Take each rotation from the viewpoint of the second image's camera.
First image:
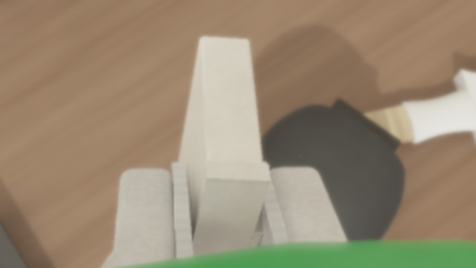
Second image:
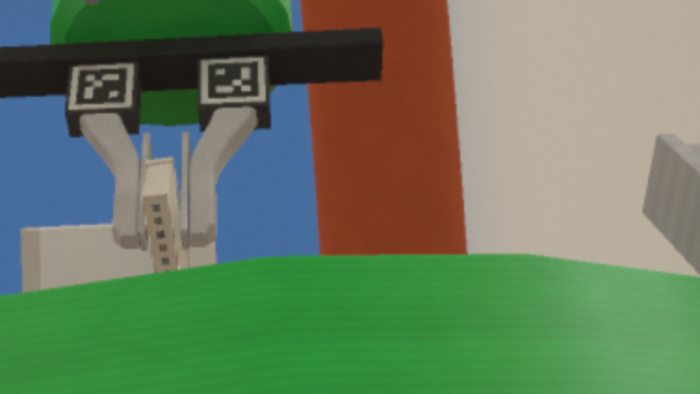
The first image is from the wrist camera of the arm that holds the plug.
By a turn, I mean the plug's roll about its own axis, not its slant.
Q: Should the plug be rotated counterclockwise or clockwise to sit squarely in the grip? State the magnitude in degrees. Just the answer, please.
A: Clockwise, 5 deg
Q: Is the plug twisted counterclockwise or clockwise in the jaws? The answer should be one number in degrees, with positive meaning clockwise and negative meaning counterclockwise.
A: -5
